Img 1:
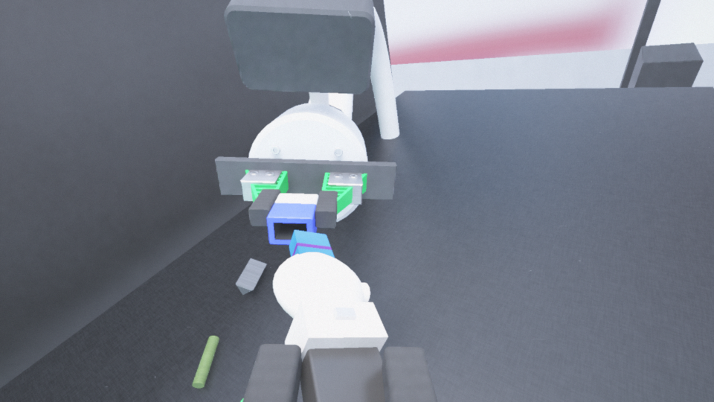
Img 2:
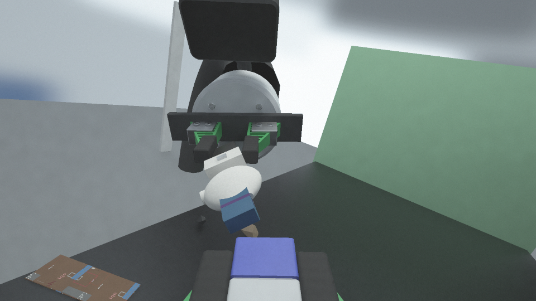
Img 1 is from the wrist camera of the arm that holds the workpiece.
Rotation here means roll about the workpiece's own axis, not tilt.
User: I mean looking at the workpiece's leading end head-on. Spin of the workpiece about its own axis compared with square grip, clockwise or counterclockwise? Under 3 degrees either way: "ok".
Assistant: counterclockwise
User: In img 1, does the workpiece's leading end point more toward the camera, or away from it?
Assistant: away
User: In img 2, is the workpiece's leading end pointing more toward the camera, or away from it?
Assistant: toward
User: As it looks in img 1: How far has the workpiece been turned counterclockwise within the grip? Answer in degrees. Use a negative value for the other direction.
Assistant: -19
